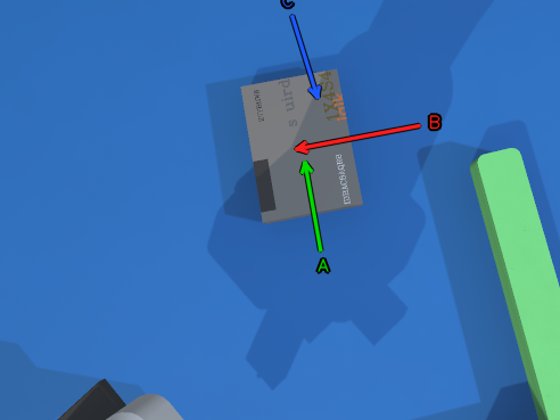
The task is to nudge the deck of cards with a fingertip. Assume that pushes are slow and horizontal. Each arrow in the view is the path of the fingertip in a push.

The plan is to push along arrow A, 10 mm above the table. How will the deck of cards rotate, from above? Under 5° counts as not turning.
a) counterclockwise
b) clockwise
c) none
c
